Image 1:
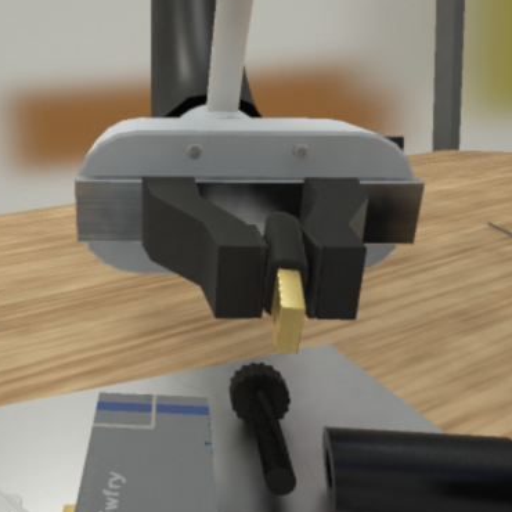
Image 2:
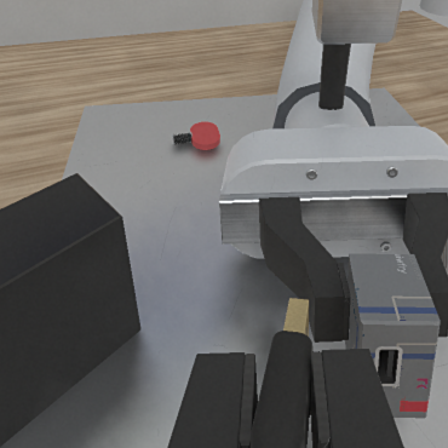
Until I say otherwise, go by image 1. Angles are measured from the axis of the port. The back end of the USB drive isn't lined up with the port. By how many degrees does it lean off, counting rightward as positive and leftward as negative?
+8°
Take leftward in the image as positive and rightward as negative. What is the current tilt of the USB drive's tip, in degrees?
8°
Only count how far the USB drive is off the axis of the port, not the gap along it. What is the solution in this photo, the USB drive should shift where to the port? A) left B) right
A
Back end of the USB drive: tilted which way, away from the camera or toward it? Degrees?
Toward the camera, 8°
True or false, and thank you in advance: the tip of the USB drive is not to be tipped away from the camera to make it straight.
True
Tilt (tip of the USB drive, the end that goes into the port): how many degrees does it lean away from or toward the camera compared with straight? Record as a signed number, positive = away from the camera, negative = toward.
8°
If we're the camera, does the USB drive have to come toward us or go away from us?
away from us
